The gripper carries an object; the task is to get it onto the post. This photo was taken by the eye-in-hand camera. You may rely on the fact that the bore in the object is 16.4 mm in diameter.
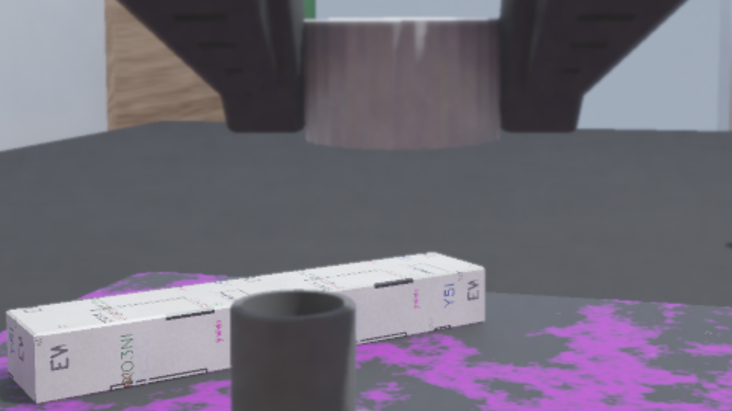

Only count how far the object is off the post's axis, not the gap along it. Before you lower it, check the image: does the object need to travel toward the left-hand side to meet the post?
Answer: Yes

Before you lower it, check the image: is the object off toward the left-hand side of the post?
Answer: No

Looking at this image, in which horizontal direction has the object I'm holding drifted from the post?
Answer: To the right.

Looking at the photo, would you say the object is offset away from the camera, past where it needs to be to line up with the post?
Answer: No
